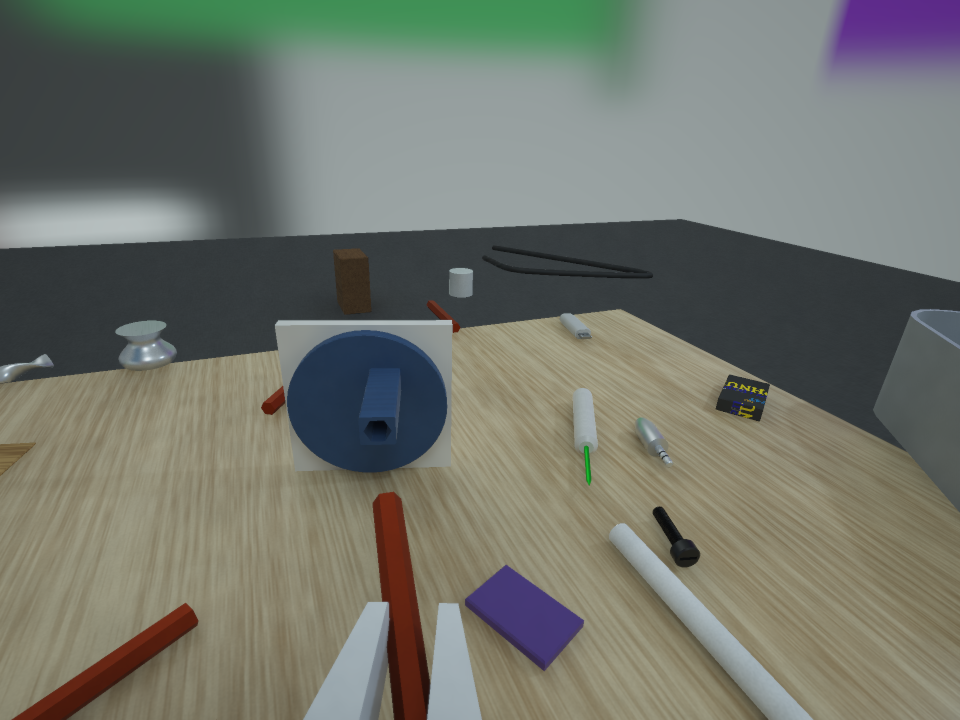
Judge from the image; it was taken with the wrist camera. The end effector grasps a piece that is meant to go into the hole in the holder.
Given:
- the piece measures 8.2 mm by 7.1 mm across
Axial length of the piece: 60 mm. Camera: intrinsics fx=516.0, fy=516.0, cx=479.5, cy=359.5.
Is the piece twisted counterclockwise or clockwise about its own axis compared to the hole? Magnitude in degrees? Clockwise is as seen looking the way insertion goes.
0°
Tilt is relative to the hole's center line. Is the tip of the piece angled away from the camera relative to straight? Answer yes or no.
no
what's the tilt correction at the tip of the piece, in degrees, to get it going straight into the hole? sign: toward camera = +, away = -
-10°
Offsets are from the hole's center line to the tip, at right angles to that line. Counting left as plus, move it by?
6 mm
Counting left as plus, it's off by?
-6 mm
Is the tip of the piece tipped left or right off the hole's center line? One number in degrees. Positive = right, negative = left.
-11
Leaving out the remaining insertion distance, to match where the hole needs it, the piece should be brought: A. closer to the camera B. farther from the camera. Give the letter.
A
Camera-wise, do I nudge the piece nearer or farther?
nearer
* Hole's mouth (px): [377, 431]
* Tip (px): [386, 501]
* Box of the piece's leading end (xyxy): [373, 491, 400, 509]
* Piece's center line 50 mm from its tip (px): [411, 689]
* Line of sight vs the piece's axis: 50°
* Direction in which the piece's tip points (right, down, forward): [-0.24, -0.57, 0.78]
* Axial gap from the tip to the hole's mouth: 33 mm
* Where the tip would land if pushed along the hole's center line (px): [393, 437]
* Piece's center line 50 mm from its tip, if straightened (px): [369, 669]
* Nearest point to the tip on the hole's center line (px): [367, 494]
